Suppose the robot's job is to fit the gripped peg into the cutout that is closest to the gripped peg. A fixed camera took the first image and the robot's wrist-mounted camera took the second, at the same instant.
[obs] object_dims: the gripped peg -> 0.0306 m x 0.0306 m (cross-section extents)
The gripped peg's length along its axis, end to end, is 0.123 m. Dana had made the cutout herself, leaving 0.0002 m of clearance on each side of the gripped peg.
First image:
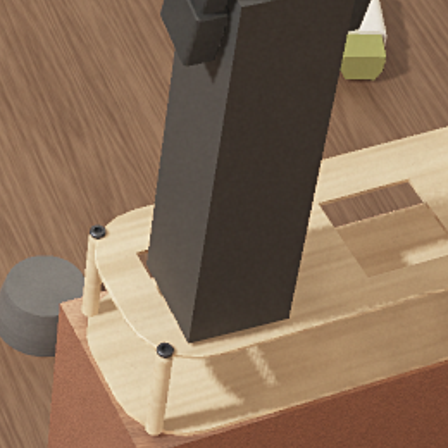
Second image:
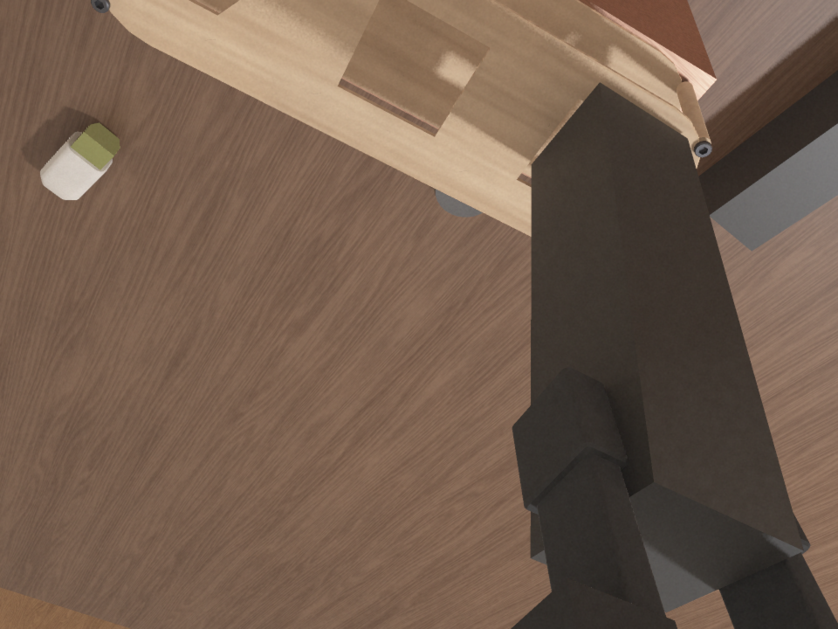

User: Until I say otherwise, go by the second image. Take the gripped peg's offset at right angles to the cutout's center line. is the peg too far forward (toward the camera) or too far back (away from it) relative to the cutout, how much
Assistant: too far forward, 5 mm

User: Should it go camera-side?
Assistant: No.

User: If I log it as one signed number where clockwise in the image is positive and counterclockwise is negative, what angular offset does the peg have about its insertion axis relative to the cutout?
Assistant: 2°

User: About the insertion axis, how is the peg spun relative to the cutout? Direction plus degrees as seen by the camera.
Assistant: CW 2°

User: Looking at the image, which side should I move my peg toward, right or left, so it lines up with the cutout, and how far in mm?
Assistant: Left, 5 mm

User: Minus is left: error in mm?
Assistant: 5 mm
